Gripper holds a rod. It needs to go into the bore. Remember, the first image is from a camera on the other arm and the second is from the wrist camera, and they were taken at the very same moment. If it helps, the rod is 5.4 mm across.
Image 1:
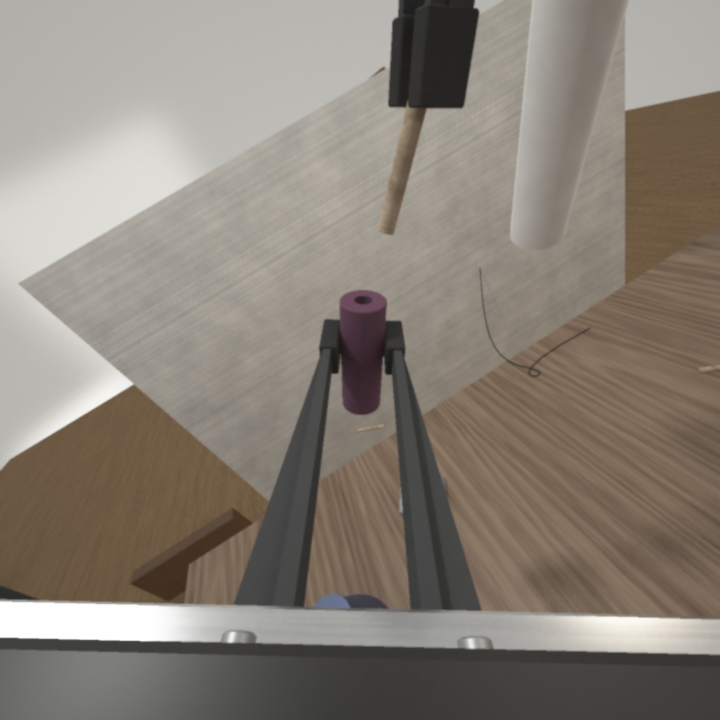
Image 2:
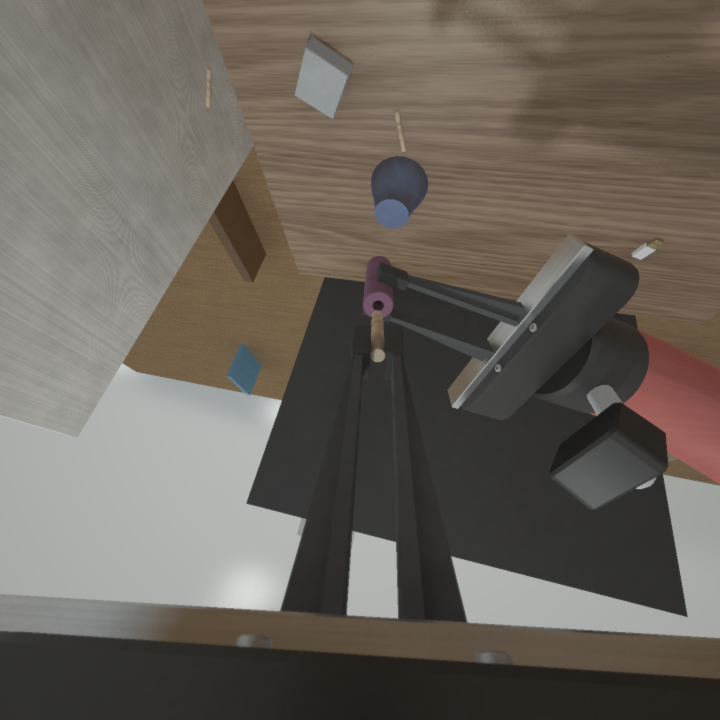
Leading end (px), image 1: [385, 232]
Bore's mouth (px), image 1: [363, 300]
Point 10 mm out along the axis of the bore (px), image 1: [363, 272]
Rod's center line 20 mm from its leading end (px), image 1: [403, 159]
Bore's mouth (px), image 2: [378, 305]
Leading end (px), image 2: [377, 315]
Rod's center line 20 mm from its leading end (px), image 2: [377, 331]
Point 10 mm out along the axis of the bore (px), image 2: [377, 315]
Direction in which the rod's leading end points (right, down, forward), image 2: [0.05, -0.45, 0.89]
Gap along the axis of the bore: 22.4 mm
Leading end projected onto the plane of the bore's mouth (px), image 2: [377, 293]
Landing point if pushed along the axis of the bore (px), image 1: [381, 296]
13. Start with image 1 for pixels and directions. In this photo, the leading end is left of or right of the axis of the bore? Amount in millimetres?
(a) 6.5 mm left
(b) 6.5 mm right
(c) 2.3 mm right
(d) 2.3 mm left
b
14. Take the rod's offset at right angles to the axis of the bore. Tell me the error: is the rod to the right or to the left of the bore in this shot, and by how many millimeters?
To the right, 6.5 millimeters
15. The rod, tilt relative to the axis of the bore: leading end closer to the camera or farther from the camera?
Closer
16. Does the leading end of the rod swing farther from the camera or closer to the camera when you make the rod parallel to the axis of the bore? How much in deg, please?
4 deg farther
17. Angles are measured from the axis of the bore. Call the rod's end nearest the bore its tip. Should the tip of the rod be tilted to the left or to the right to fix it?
The tip should be tilted to the right.
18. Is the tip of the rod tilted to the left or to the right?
The tip is tilted to the left.
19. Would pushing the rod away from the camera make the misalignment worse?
Yes
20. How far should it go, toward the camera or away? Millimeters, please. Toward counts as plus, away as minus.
+3.1 mm
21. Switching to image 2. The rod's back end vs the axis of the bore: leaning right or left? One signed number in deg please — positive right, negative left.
1
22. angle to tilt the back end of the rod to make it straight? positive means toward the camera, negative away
-12°
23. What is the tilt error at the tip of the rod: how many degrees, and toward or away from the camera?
12° away from the camera
